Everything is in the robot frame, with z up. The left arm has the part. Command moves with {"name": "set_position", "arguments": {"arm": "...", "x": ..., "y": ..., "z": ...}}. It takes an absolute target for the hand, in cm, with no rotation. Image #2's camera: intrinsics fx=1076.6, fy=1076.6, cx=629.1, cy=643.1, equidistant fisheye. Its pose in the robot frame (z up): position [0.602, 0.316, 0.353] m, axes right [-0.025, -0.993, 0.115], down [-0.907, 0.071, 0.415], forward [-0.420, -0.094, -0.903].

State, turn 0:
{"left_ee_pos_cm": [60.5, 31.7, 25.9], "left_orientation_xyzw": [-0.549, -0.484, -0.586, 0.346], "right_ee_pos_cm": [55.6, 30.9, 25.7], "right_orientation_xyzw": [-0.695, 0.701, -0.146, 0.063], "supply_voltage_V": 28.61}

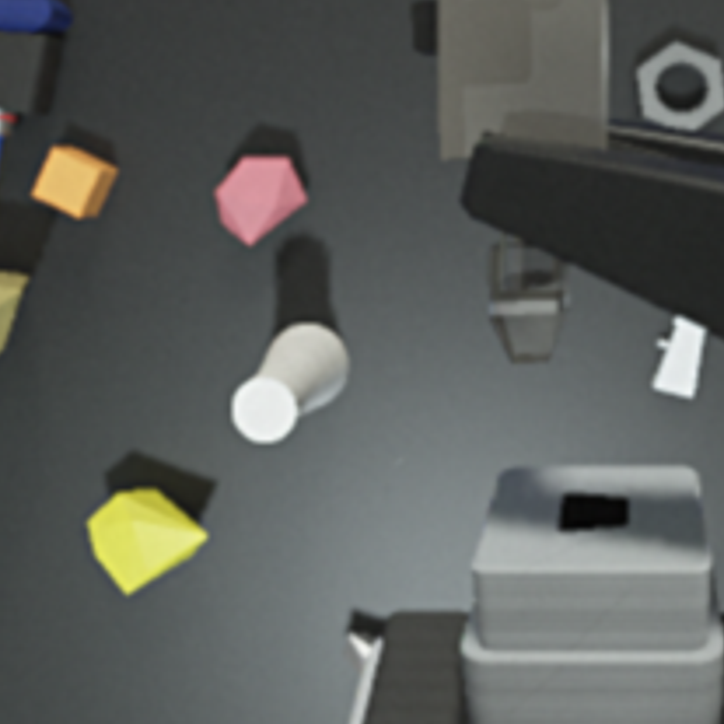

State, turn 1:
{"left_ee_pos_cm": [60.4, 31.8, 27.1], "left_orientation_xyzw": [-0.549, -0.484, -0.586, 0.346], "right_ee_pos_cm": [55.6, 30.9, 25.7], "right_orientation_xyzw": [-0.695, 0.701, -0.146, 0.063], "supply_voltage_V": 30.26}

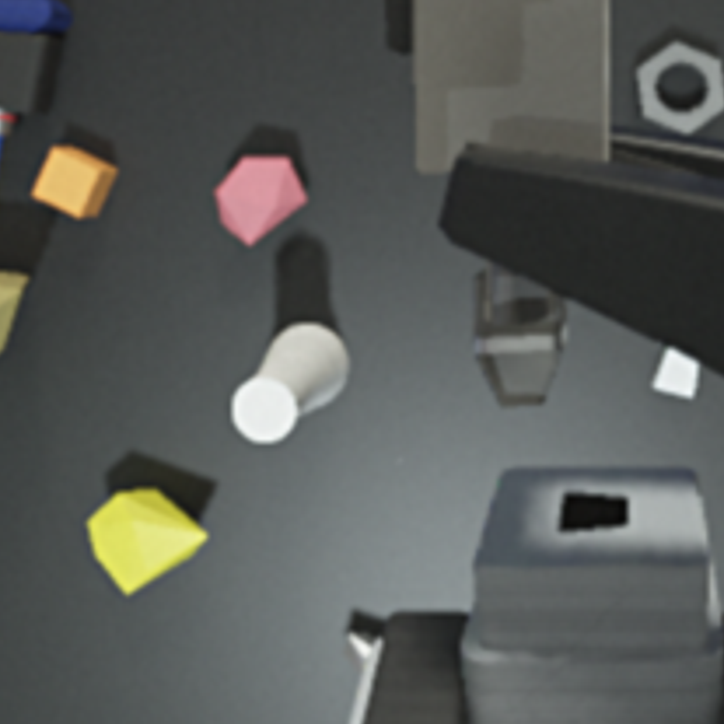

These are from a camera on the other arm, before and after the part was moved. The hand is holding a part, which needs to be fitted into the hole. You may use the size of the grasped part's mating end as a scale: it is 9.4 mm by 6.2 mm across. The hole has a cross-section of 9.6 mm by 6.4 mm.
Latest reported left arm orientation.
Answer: [-0.549, -0.484, -0.586, 0.346]
